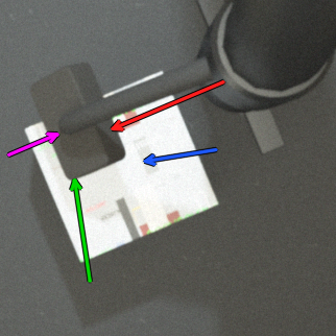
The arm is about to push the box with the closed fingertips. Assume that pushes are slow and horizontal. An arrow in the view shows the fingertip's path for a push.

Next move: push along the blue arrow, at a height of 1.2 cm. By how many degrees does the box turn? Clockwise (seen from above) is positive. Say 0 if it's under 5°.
0
